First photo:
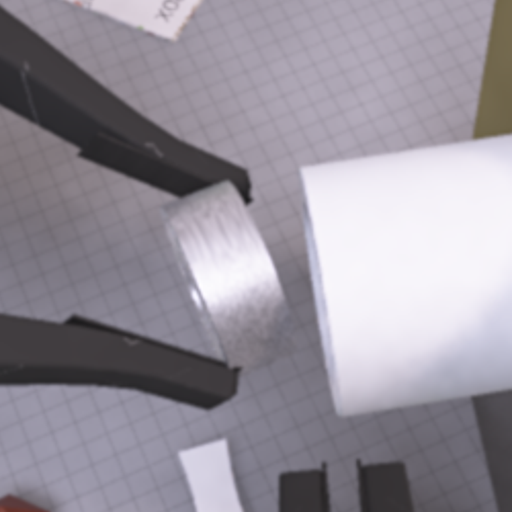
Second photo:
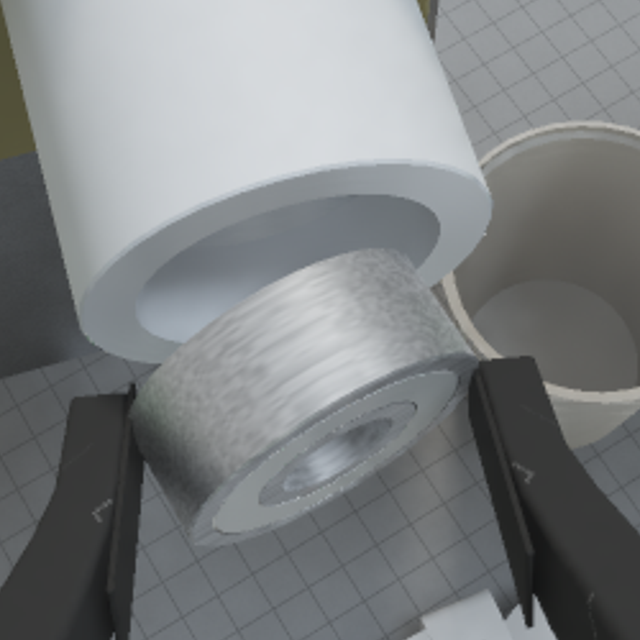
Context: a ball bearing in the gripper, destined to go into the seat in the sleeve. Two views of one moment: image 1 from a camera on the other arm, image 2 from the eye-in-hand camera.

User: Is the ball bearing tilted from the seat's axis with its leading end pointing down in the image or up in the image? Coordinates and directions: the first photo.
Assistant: Up
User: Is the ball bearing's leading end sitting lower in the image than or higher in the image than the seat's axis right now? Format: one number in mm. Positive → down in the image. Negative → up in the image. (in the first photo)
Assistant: -6.9
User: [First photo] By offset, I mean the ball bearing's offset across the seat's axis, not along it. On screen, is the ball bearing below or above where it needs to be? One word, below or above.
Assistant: above
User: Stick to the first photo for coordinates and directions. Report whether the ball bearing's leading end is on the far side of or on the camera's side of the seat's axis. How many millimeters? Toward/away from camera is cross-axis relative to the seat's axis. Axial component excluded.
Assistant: 2.7 mm to the camera's side
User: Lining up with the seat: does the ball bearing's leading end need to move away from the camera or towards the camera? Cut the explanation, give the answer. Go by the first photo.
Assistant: Away
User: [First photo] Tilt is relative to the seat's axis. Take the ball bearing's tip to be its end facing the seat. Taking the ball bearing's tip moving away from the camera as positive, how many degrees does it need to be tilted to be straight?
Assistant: -7°
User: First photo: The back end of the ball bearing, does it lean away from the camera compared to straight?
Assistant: No
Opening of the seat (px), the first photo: [318, 294]
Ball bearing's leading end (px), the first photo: [260, 268]
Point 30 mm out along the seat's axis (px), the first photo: [172, 317]
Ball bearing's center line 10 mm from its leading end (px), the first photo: [214, 287]
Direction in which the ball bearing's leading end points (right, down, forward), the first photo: [0.91, -0.39, 0.13]
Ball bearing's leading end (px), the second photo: [273, 350]
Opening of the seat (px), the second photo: [289, 275]
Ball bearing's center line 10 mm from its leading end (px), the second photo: [319, 423]
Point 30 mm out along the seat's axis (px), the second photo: [363, 513]
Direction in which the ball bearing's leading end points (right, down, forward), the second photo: [-0.51, -0.79, 0.34]
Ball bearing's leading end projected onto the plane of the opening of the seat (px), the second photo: [248, 266]
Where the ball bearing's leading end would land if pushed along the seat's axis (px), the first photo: [313, 260]
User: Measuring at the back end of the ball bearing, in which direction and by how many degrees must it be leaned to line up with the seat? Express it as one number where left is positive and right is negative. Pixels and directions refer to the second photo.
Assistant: +14°
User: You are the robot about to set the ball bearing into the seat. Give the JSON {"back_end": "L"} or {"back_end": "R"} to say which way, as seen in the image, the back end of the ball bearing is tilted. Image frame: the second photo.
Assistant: {"back_end": "R"}
